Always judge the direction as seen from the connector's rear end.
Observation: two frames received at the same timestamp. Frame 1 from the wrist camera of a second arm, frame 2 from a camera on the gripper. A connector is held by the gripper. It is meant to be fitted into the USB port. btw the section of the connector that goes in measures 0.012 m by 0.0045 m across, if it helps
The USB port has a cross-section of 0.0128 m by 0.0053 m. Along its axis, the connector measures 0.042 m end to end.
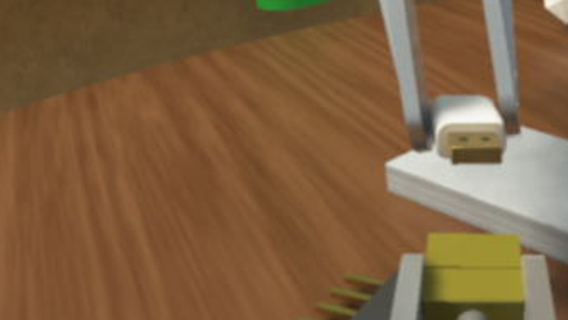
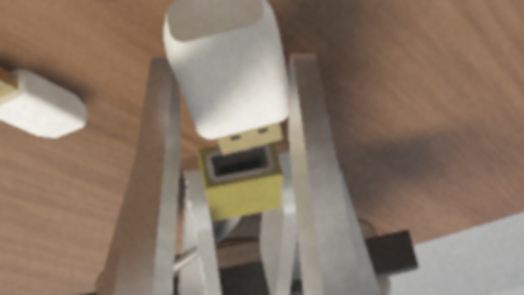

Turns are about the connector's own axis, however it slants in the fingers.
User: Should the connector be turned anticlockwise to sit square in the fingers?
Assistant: No
